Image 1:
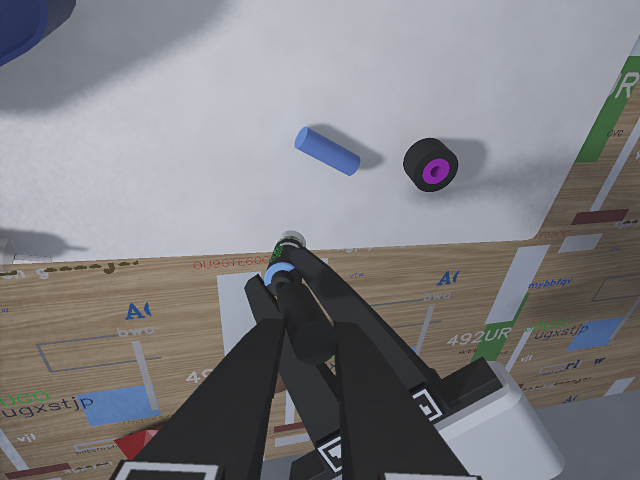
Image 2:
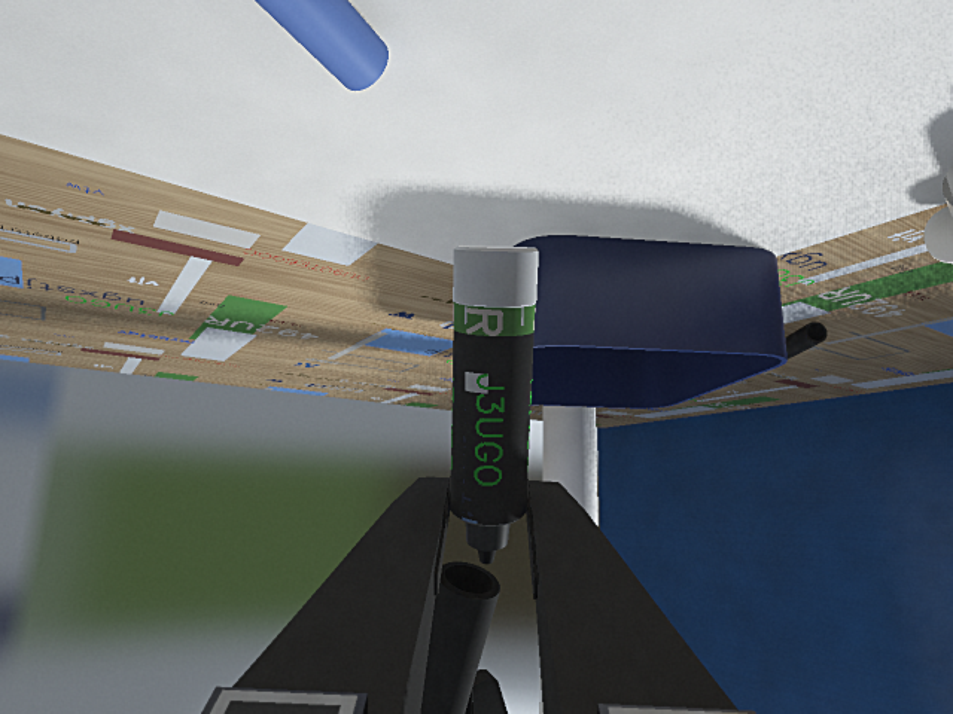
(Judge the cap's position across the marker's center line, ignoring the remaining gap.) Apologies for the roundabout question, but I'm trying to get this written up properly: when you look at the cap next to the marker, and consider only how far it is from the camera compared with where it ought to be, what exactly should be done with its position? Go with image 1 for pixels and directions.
Move it closer to the camera

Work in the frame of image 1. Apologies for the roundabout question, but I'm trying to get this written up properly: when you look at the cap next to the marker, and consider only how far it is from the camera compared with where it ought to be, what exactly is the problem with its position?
It's too far from the camera

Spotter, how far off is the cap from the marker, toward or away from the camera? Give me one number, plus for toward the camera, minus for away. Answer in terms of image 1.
-0.9 mm

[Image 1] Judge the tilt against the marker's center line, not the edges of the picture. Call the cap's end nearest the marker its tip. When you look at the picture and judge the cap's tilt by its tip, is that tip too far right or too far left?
The tip is too far left.

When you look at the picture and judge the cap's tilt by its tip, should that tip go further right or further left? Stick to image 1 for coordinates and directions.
The tip should go further right.

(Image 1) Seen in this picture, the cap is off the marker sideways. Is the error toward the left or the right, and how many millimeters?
Toward the right, 6.3 mm

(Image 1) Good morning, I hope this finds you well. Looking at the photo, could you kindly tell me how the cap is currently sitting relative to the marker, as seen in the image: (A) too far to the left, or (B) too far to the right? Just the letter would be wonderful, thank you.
B

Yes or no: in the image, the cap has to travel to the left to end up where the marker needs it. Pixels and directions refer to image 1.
Yes

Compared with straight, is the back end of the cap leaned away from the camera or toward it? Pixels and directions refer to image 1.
Toward the camera

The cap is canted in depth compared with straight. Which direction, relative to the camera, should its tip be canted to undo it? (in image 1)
Toward the camera

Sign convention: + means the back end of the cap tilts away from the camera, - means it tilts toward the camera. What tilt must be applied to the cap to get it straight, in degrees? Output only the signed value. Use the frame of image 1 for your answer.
+8
